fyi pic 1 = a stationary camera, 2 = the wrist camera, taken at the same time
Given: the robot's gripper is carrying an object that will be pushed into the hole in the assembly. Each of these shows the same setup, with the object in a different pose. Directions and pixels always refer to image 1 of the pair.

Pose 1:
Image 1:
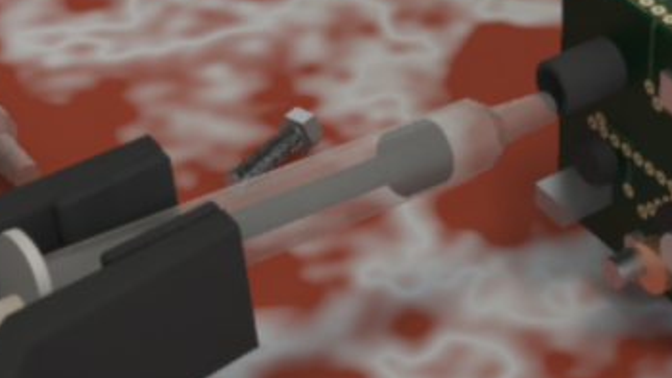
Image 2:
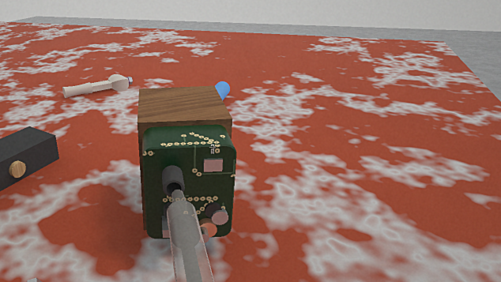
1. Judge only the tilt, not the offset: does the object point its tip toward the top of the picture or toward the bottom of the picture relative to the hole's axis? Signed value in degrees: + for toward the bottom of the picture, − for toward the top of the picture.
3
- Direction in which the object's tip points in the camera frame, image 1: [0.74, -0.27, 0.62]

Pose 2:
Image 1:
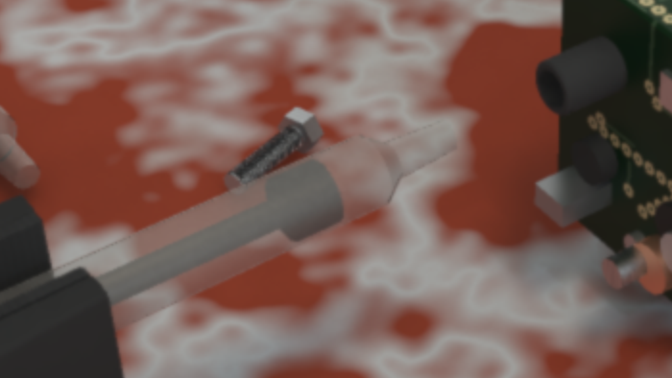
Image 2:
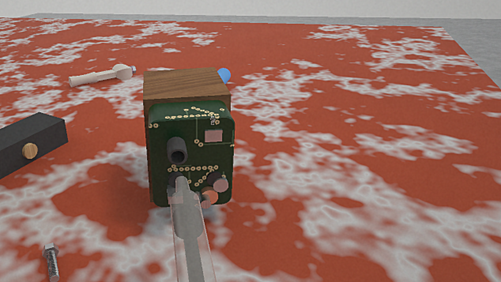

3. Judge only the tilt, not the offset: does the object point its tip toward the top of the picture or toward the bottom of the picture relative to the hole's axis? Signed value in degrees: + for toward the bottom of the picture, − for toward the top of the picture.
0
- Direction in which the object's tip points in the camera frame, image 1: [0.76, -0.34, 0.56]

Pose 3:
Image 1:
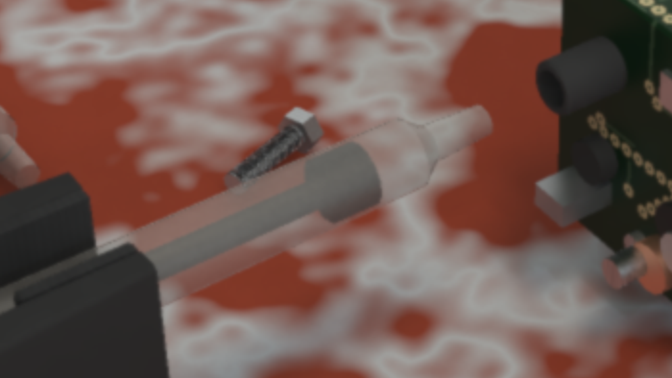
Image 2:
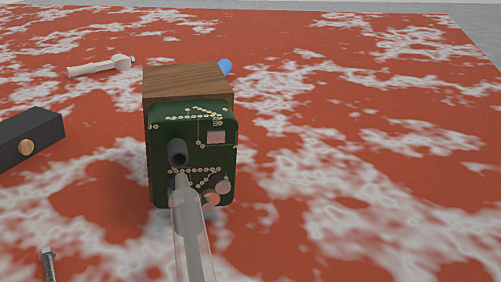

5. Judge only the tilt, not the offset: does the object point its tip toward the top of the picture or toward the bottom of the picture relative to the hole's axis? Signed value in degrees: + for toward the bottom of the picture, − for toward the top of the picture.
0
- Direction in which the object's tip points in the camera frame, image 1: [0.76, -0.33, 0.56]

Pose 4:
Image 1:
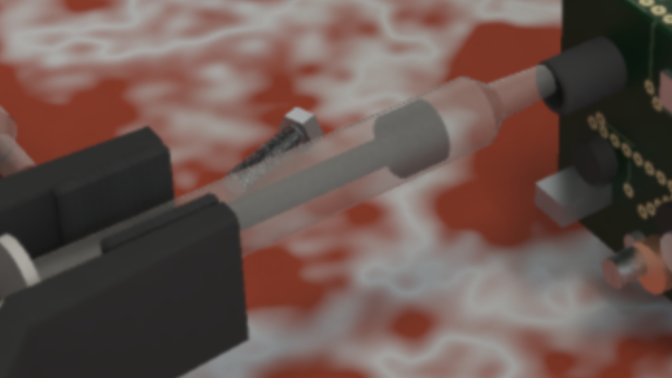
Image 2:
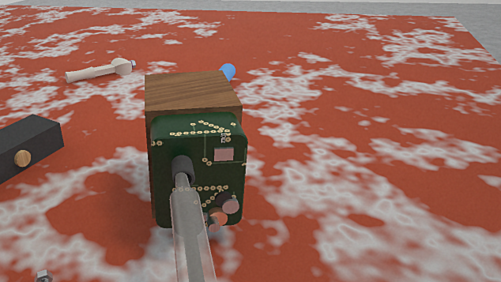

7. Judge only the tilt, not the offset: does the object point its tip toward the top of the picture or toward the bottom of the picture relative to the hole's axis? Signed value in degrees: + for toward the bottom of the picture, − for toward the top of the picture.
0
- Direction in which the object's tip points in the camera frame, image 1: [0.76, -0.33, 0.56]

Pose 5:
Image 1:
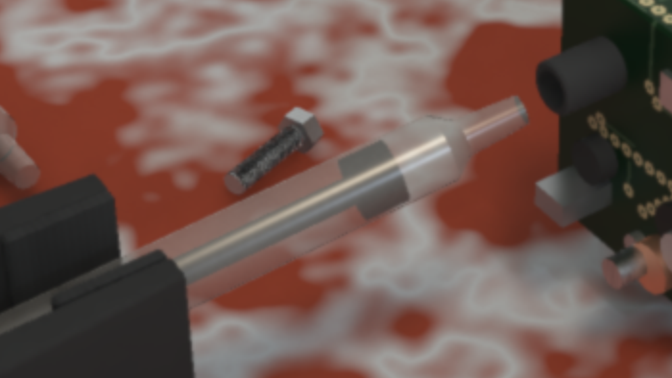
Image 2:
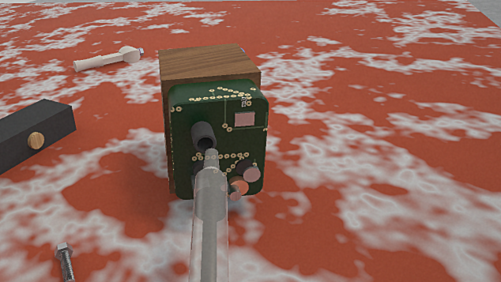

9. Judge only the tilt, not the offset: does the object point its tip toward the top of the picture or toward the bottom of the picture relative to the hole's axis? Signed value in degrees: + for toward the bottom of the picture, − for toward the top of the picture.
-1
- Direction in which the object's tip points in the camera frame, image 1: [0.86, -0.40, 0.32]
